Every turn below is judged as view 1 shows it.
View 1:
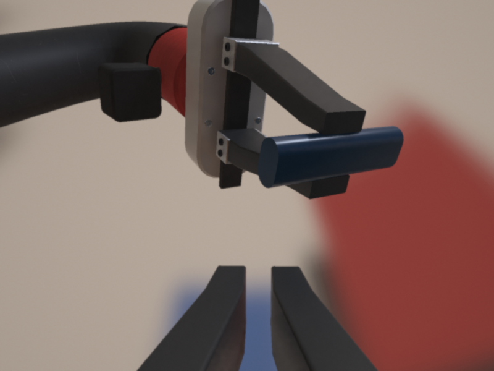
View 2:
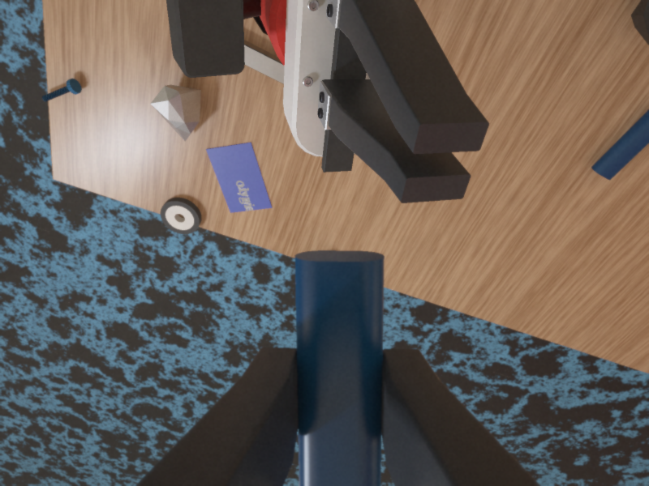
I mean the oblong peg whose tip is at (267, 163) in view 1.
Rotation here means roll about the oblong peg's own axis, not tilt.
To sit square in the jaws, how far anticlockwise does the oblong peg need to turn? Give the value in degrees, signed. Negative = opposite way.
3
